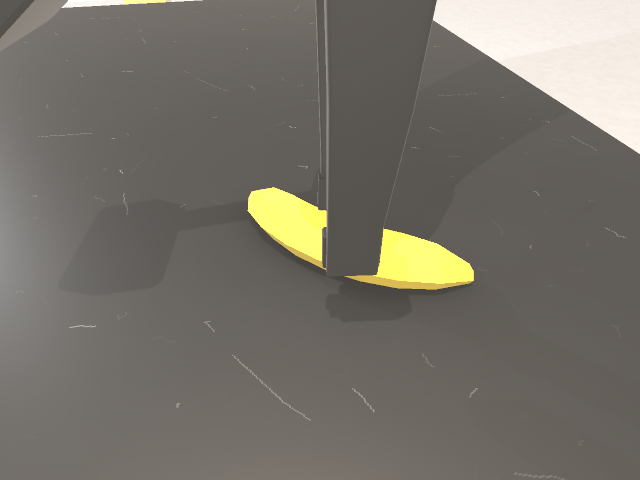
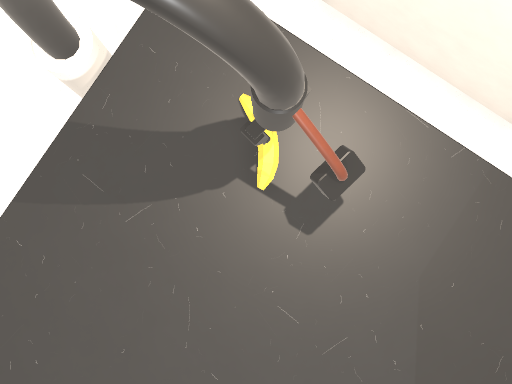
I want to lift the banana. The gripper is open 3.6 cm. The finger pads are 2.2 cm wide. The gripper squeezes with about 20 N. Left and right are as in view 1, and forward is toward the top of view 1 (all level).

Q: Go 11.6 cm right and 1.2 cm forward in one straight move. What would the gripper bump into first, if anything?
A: Nothing
